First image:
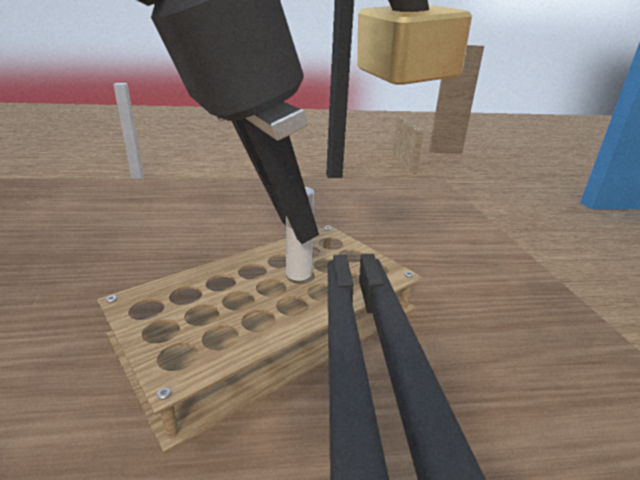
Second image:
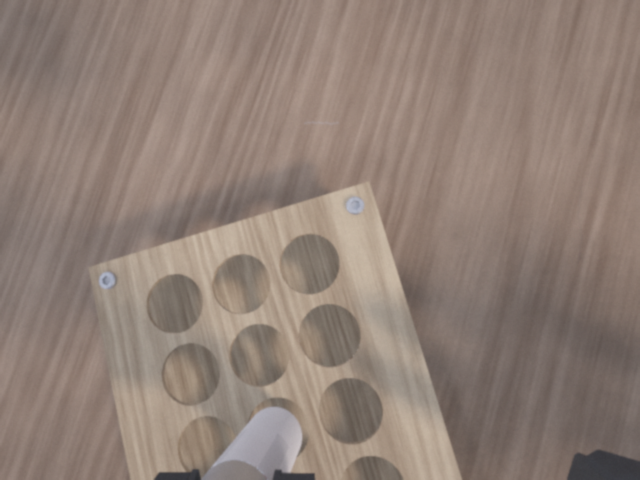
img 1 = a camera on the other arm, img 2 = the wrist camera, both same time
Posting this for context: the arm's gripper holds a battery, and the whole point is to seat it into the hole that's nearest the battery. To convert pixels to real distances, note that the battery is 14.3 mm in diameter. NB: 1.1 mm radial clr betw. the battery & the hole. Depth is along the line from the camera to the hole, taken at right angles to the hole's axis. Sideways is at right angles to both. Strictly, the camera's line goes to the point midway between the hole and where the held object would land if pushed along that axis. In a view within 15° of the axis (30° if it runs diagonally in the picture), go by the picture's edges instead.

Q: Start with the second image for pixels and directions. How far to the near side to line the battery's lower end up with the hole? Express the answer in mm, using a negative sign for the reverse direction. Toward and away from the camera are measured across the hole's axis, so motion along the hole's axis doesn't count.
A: 1.1
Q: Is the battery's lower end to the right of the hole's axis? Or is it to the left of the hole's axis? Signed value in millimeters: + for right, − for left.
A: 0.0
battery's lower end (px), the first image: (298, 273)
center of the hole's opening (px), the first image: (300, 275)
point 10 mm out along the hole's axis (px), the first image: (300, 260)
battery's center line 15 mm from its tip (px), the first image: (299, 250)
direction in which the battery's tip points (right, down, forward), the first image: [-0.04, 0.88, 0.46]
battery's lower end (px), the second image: (274, 435)
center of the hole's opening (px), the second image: (278, 430)
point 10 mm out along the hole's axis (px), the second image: (268, 445)
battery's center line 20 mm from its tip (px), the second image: (252, 471)
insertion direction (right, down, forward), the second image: [0.11, 0.11, 0.99]
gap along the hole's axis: 1.2 mm
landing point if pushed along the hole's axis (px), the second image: (275, 433)
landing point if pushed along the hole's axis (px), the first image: (298, 275)
